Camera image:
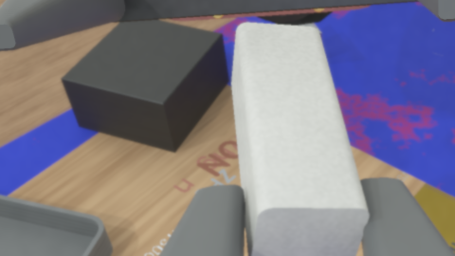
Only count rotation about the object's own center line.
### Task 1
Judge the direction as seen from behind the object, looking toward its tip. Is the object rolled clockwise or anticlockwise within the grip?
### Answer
Clockwise
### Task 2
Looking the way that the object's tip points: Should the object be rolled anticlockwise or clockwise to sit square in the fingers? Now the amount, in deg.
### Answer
Anticlockwise, 11 degrees
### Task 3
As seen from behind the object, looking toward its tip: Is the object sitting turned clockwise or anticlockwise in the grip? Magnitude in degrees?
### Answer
Clockwise, 11 degrees
